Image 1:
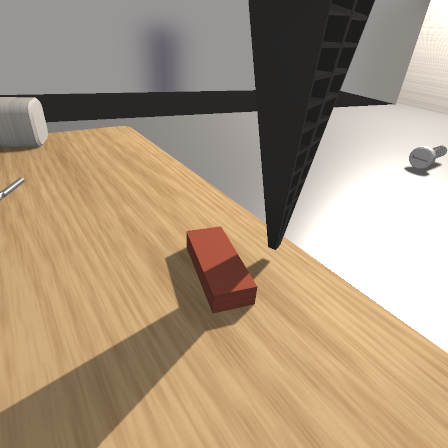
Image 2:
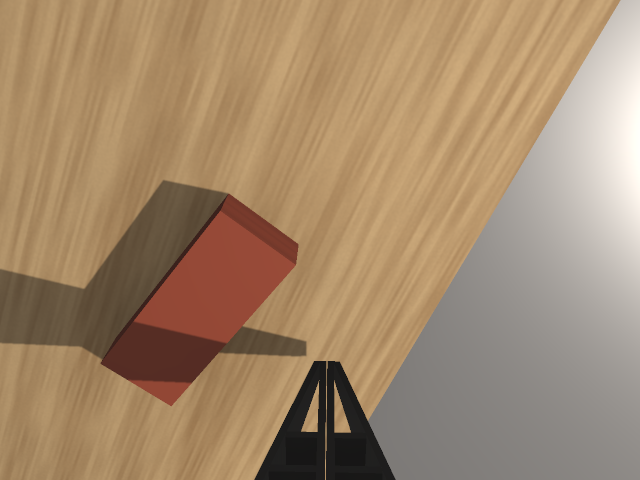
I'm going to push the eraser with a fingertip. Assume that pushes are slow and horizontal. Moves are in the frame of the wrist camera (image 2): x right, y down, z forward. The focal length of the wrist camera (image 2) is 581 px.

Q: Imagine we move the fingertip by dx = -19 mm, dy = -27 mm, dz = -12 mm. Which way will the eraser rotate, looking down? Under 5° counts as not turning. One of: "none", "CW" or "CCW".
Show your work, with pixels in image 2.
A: The push goes from [326, 368] to [247, 265].
In image 2, it goes mostly up.
The center of mass is at [198, 304].
The push's line passes right of the center of mass.
Pushing up, right of the center of mass, turns it counterclockwise.
Answer: CCW

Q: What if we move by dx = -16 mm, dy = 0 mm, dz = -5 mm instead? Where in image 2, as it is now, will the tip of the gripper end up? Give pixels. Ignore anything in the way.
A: [262, 372]
